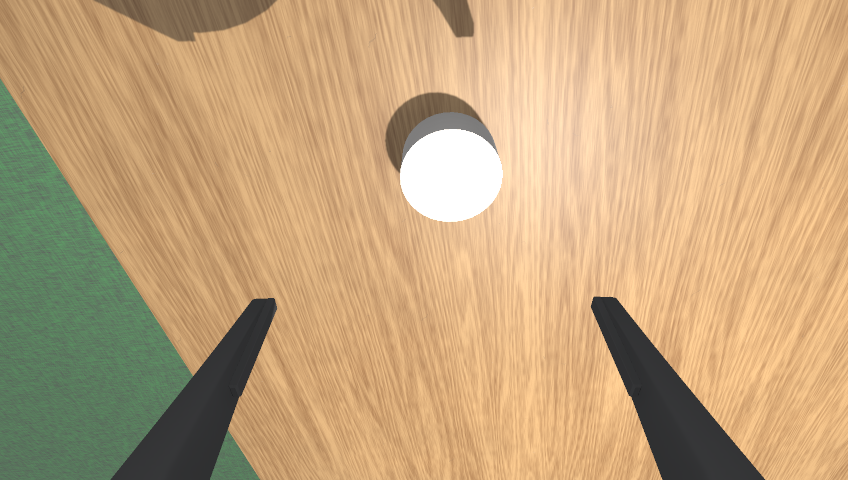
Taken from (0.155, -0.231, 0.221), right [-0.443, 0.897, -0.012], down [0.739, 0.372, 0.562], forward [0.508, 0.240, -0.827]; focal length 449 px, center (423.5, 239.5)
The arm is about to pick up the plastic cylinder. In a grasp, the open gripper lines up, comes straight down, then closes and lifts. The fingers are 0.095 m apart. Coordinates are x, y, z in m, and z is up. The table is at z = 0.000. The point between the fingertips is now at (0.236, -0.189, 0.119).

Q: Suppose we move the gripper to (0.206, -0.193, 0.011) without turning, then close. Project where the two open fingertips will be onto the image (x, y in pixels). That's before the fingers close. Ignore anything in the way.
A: (350, 99) and (555, 97)

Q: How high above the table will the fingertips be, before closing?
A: 0.011 m

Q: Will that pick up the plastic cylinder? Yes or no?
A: No
